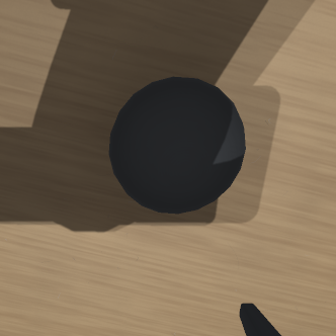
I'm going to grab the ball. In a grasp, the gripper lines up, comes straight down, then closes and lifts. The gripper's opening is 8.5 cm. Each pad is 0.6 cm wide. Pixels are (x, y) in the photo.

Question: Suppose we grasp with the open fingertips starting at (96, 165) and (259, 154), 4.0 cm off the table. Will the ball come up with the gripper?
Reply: Yes
